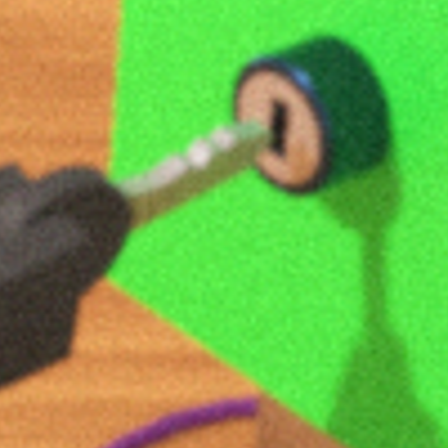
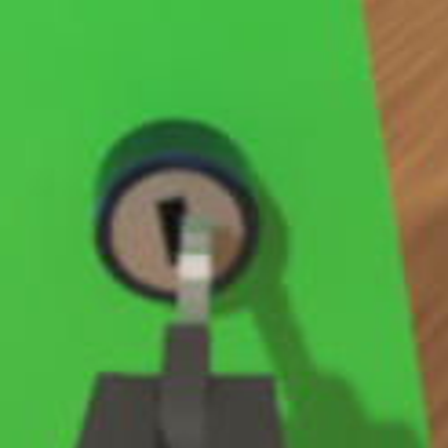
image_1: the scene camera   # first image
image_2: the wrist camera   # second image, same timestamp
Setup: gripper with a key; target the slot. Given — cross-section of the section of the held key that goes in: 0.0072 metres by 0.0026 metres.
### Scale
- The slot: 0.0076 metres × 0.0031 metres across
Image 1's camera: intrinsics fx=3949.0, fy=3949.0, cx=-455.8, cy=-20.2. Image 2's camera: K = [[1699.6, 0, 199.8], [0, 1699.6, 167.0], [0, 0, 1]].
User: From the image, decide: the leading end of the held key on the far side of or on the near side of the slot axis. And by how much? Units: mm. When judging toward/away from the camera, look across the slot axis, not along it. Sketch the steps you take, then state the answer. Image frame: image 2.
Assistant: Image 2: tip at [197, 223], slot at [177, 231]
Image 1: tip at [262, 131], slot at [278, 128]
Let g be the gap along the axis, d the offset away from image 2's camera, and s the offset to the right in image 2
s ≈ 2.1 mm
In image 2 it looks -0.6 mm out along the axis: 0.42 g + 0.91 d - 0.01 s = -0.6
In image 1 it looks 1.7 mm out along the axis: 0.79 g + 0.45 d - 0.4 s = 1.7
Solving: g = 4.9 mm, d = -2.9 mm
Final answer: near side, 2.9 mm
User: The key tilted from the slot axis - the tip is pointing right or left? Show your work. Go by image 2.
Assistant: Tip at [197, 223]
20 mm back along its center line: [190, 365]
If it were straight, that would be at [205, 320]
The difference has a component of 17.8 px left
At about 11.4 px/mm, that's 17.8 / 11.4 = 1.6 mm
Its rear end leans asin(1.6 / 20) = 5° that way, so its tip points right
Final answer: right
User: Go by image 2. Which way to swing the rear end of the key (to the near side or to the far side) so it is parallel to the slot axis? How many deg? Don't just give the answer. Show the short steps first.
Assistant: Tip at [197, 223]
20 mm back along its center line: [190, 365]
If it were straight, that would be at [205, 320]
The difference has a component of 47.6 px to the far side
At about 10.04 px/mm, that's 47.6 / 10.04 = 4.7 mm
Its rear end leans asin(4.7 / 20) = 14° that way, so its tip points to the near side
Final answer: near side, 14°
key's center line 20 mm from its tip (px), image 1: [117, 208]
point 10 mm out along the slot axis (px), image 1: [213, 155]
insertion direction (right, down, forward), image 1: [0.83, -0.28, 0.47]
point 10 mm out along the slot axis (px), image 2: [179, 275]
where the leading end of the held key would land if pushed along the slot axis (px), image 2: [196, 202]
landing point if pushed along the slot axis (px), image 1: [295, 117]
